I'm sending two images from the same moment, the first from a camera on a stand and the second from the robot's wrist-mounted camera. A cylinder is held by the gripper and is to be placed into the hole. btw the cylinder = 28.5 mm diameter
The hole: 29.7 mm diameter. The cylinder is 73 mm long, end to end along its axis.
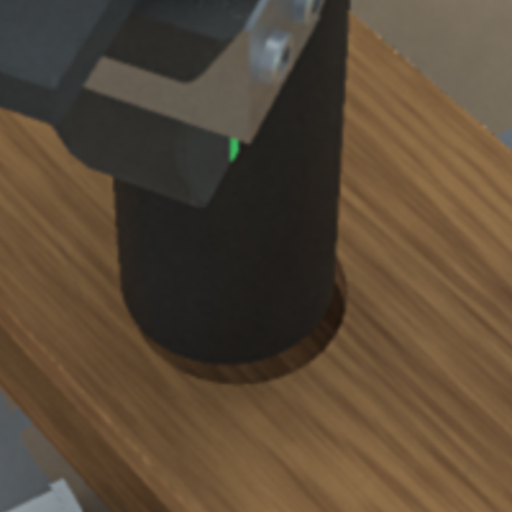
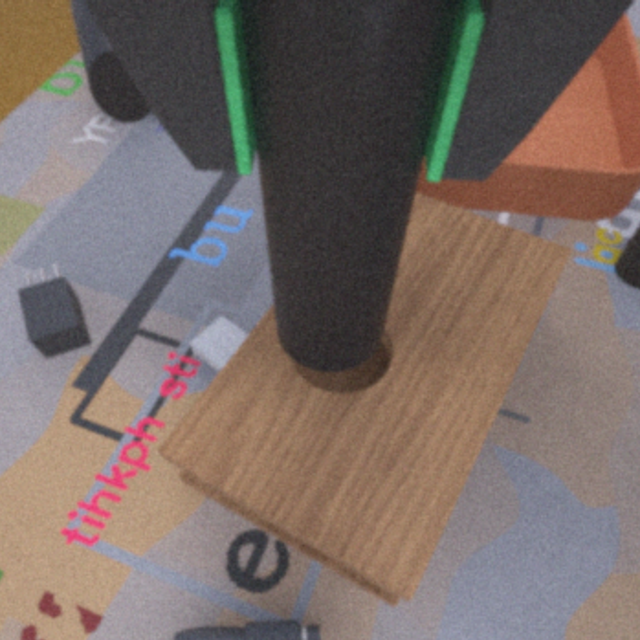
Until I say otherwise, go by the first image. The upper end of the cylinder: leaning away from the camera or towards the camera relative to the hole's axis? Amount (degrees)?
0°

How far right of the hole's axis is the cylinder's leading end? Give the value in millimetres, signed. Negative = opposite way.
-1.5

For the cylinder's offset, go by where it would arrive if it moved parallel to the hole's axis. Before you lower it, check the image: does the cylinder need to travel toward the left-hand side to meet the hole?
No

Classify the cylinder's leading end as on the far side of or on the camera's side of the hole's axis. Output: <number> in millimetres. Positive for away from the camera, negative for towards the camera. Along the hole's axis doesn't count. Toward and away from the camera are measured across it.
-3.4

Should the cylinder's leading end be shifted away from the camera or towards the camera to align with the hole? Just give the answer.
Away

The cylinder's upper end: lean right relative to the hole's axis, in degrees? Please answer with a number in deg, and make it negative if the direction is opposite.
0

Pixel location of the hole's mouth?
(238, 291)

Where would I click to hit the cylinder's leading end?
(227, 273)

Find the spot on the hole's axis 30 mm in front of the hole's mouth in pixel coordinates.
(238, 155)

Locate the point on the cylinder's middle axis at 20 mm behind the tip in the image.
(226, 181)

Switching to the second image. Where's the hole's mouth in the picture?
(341, 348)

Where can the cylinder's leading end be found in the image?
(329, 327)

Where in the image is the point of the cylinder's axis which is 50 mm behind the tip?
(341, 129)

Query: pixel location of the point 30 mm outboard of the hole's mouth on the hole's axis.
(349, 267)

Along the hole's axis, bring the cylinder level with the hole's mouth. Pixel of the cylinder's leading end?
(328, 348)

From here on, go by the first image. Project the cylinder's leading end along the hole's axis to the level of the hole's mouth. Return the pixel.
(227, 312)

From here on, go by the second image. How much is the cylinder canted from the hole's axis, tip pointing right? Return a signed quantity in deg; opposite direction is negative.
0

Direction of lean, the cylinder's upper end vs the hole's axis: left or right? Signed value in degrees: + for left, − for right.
0
